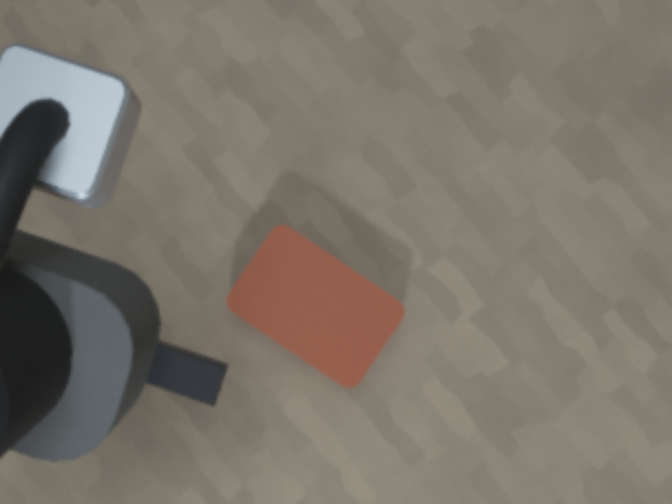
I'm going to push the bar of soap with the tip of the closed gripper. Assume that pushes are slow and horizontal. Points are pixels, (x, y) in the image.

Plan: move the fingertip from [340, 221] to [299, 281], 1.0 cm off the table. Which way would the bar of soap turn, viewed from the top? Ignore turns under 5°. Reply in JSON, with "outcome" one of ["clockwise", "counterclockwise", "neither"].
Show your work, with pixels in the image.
In the image, it goes mostly down.
The center of mass is at [315, 307].
The push's line passes left of the center of mass.
Pushing down, left of the center of mass, turns it counterclockwise.
Answer: {"outcome": "counterclockwise"}
